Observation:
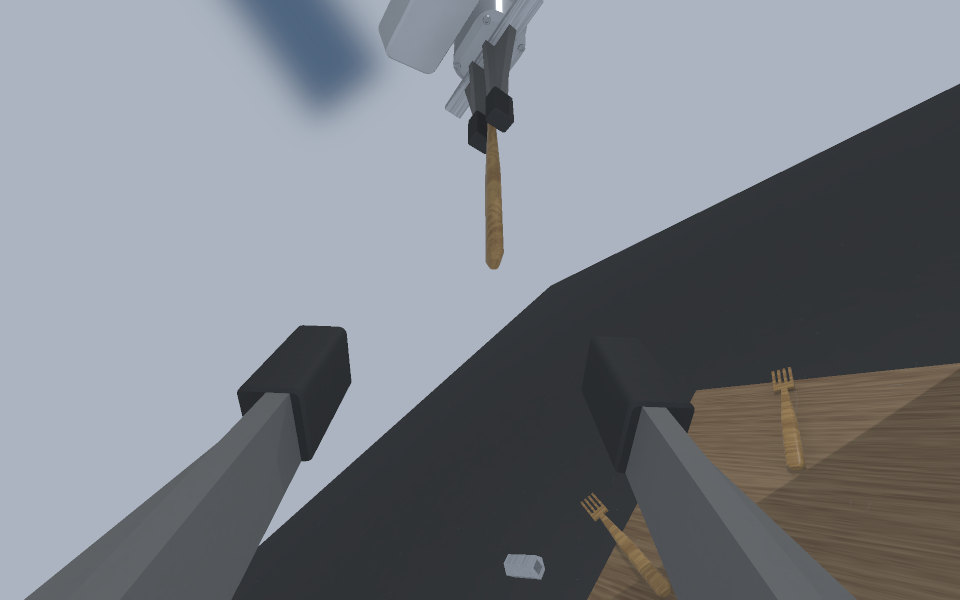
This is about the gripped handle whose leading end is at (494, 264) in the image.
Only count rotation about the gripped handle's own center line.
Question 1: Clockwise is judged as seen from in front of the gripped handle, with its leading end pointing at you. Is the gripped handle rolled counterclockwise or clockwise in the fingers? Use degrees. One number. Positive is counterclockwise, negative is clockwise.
27

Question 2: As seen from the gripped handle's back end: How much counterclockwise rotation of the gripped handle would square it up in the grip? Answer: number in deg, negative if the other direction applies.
27
